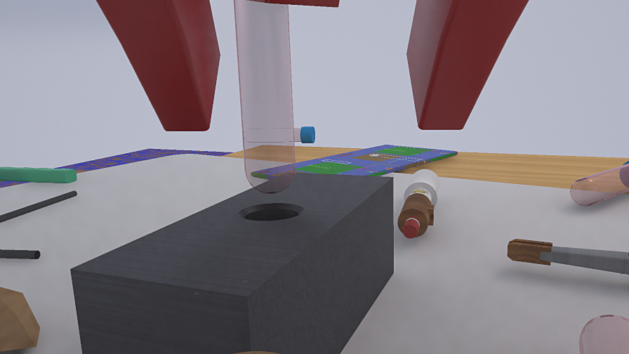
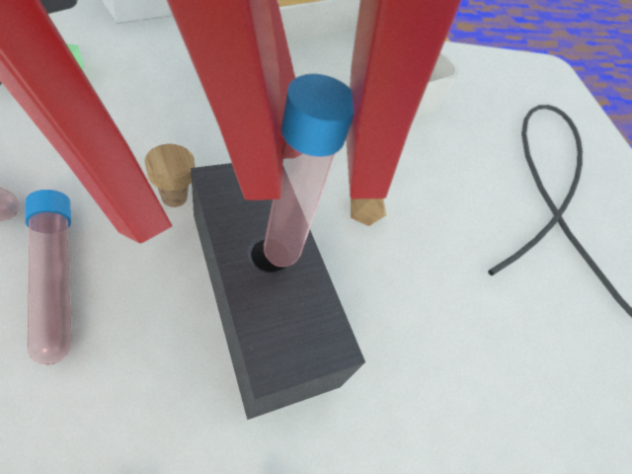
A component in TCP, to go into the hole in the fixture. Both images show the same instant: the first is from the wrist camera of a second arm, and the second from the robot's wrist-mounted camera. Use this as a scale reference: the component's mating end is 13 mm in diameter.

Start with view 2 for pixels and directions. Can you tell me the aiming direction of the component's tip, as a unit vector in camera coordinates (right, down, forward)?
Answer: [-0.20, 0.55, 0.81]

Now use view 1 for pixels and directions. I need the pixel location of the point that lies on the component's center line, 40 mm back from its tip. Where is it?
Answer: x=262, y=31

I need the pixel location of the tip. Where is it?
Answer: x=271, y=192

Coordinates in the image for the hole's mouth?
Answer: x=271, y=211

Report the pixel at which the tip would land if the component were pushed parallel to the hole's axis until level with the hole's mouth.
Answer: x=272, y=206

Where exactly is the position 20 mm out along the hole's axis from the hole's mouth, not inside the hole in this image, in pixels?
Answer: x=266, y=131

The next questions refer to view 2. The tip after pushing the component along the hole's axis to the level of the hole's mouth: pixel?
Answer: x=279, y=262

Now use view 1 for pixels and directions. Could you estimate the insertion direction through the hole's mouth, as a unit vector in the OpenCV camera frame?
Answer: [0.04, 0.98, 0.20]

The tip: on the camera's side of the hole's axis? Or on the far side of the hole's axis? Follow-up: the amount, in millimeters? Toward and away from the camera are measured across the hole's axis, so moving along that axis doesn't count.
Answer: far side, 4.8 mm

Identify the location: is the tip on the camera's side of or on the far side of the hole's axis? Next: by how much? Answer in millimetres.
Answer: far side, 4.8 mm

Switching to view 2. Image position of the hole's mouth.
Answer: x=270, y=253

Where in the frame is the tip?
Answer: x=280, y=257

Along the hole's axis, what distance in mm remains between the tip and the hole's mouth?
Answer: 3.6 mm

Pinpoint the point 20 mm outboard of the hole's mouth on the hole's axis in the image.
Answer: x=277, y=221
